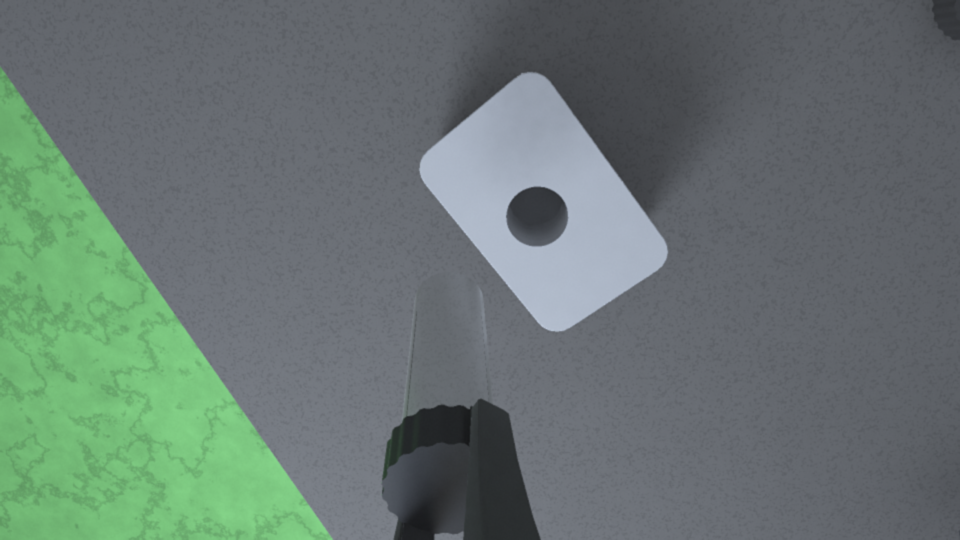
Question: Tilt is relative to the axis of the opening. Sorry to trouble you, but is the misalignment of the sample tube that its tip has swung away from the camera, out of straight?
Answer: No
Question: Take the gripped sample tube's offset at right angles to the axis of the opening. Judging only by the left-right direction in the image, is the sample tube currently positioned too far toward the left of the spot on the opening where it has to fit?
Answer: Yes
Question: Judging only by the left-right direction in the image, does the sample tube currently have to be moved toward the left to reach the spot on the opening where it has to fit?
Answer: No
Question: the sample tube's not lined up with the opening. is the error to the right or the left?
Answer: to the left
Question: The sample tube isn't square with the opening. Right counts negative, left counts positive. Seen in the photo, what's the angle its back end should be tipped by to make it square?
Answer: 8°
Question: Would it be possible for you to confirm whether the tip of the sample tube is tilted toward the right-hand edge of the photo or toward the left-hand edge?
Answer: It is tilted toward the left-hand edge.
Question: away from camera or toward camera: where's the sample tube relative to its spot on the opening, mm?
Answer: away from camera, 26.3 mm
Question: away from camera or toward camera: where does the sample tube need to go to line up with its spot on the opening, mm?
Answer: toward camera, 26.3 mm
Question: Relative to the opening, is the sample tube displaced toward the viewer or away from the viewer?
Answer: Away from the viewer
